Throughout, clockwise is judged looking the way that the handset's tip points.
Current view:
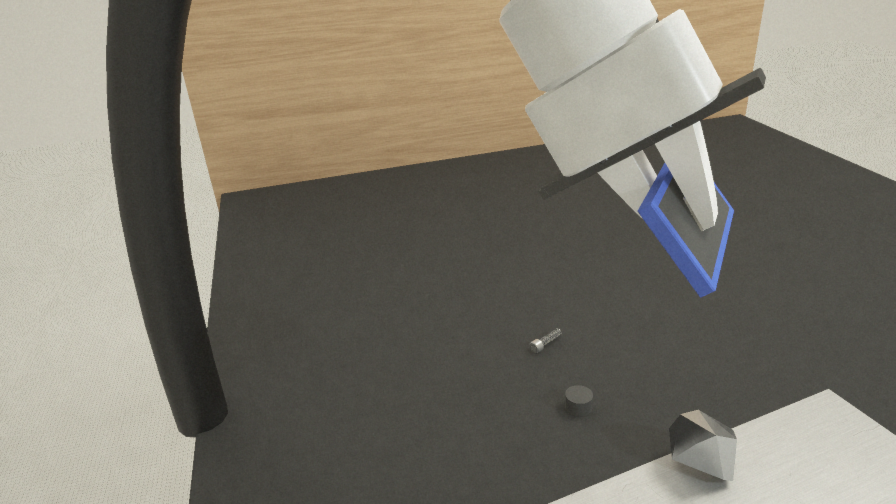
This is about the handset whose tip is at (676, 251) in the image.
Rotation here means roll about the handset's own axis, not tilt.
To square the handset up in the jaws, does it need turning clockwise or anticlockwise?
Anticlockwise

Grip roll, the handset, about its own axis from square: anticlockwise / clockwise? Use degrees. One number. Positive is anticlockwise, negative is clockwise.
-6
